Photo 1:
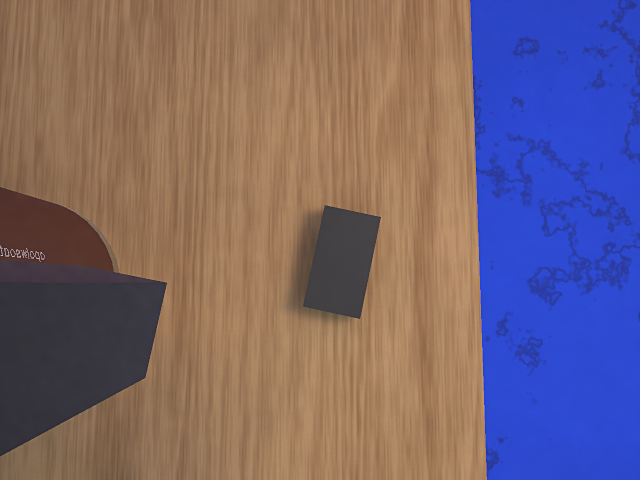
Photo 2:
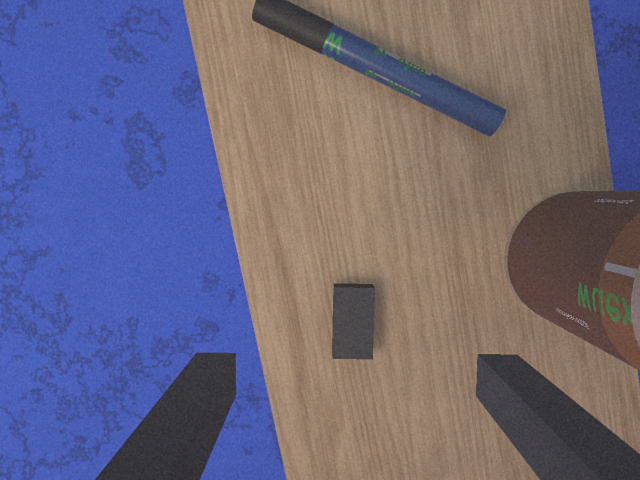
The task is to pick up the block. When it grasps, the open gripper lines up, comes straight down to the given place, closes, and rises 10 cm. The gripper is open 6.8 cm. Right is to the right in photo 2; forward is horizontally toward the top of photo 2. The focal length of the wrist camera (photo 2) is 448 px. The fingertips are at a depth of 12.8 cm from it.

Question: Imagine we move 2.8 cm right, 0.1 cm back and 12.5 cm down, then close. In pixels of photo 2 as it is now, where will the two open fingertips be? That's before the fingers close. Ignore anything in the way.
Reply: (328, 285) and (448, 286)

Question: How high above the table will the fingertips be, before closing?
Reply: 0.3 cm

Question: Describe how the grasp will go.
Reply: It slips out as the fingers close.

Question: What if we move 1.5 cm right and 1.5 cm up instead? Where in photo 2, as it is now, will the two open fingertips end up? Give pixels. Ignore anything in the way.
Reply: (286, 394) and (555, 396)

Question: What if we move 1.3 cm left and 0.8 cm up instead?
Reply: (182, 383) and (435, 384)

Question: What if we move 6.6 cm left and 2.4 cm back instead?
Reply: (14, 449) and (246, 450)

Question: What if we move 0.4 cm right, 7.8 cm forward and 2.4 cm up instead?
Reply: (226, 64) and (542, 65)
